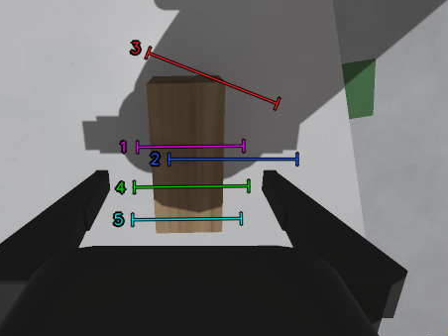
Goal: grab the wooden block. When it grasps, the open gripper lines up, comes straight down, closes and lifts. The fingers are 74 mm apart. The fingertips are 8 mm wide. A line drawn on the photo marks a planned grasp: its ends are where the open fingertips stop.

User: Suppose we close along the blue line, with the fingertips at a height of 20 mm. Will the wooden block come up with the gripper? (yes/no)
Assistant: no
